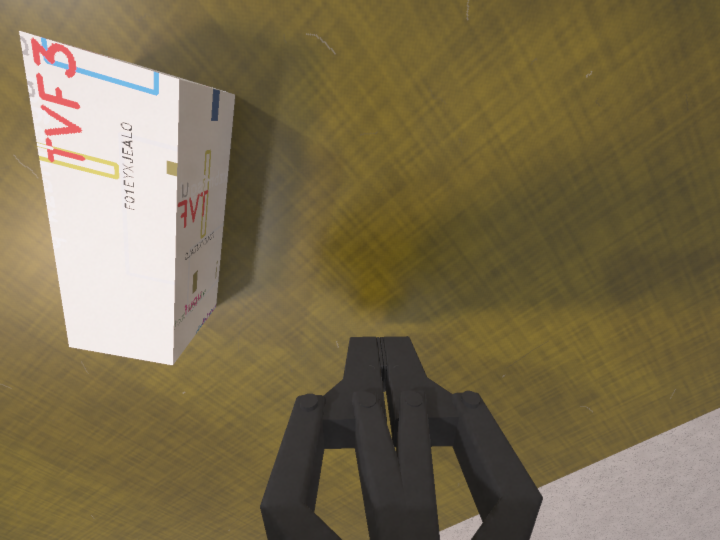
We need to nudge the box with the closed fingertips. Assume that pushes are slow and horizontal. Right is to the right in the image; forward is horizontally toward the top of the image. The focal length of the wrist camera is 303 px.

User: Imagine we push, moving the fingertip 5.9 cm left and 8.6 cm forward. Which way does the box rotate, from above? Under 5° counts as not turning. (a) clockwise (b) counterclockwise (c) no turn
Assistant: b

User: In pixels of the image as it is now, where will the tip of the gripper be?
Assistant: (138, 62)

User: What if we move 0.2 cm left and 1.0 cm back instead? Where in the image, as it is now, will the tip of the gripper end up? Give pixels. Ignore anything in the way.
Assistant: (372, 369)

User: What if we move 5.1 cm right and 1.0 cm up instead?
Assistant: (534, 367)
